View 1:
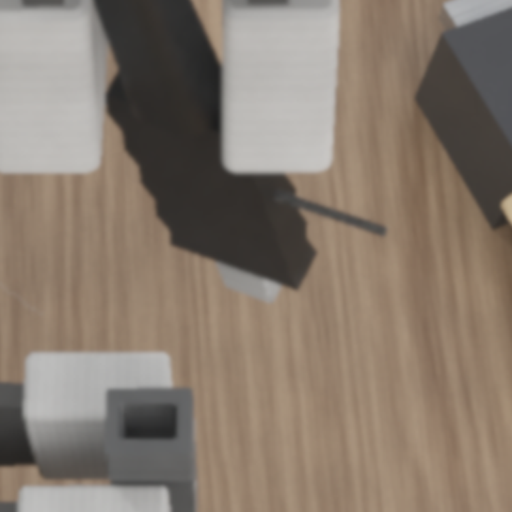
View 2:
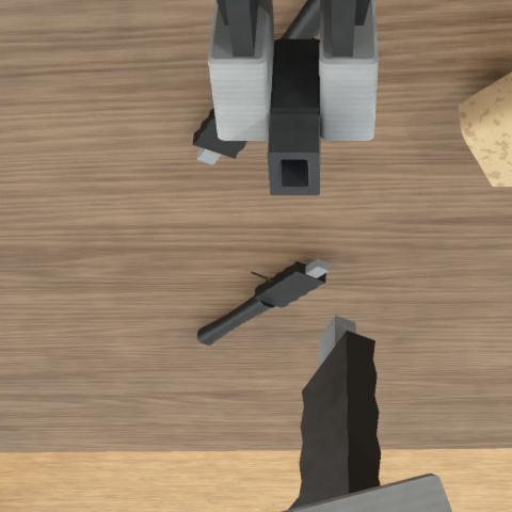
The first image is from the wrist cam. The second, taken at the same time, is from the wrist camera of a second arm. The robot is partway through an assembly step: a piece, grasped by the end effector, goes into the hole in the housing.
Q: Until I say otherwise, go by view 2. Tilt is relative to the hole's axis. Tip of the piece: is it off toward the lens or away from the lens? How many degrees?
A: Away from the lens, 11°
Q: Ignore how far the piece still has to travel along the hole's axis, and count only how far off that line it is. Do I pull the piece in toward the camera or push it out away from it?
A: Pull it in toward the camera, 10.1 mm.
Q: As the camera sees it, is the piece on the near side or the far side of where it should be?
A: the far side
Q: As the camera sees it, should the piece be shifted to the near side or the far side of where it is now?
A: the near side
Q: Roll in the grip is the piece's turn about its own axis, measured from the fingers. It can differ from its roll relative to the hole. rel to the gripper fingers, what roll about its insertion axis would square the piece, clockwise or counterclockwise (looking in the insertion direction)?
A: counterclockwise
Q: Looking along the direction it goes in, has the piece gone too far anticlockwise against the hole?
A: No
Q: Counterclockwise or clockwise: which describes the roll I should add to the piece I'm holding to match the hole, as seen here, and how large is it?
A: Counterclockwise, 27°.
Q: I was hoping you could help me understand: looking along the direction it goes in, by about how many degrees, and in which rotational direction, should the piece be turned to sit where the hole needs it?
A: 27° counterclockwise
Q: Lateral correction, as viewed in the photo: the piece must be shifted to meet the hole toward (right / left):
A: Left
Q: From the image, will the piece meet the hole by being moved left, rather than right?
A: Yes
